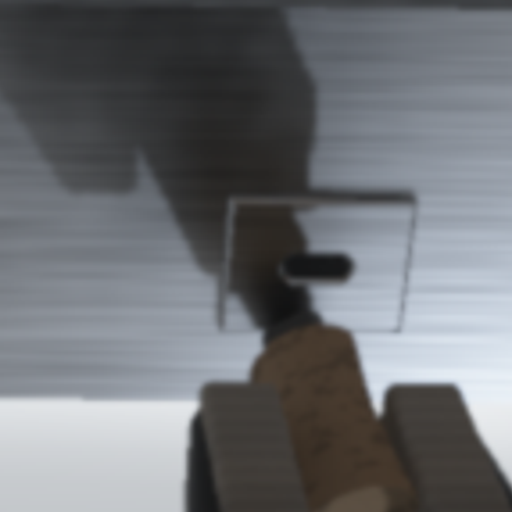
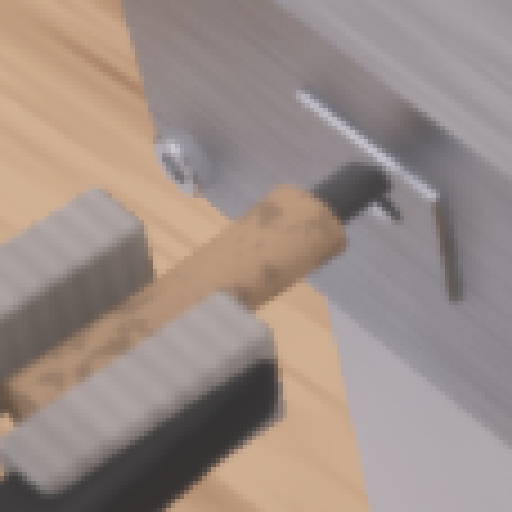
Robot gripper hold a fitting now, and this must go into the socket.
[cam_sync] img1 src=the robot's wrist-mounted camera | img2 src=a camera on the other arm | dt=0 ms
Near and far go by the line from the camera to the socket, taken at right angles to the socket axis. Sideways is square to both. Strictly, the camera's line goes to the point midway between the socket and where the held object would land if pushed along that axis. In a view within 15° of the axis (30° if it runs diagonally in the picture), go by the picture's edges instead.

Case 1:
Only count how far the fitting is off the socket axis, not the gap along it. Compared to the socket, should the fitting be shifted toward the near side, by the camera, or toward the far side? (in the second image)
Toward the far side, 5.6 mm.
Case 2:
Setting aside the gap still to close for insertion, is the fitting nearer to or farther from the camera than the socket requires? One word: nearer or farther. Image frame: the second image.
nearer
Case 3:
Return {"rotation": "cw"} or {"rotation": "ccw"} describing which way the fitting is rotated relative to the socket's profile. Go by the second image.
{"rotation": "ccw"}
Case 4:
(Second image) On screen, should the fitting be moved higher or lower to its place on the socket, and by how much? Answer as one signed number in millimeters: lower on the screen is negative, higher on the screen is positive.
-1.7 mm
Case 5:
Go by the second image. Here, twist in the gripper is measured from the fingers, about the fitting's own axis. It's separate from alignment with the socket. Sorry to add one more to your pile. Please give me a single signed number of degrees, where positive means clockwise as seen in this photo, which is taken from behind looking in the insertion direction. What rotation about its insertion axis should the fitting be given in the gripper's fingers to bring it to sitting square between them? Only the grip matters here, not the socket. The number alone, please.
29
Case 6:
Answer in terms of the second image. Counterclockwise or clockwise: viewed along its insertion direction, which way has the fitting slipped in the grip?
It has slipped counterclockwise in the grip.
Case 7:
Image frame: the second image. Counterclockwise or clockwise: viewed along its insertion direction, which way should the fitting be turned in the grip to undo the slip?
It should be turned clockwise in the grip.
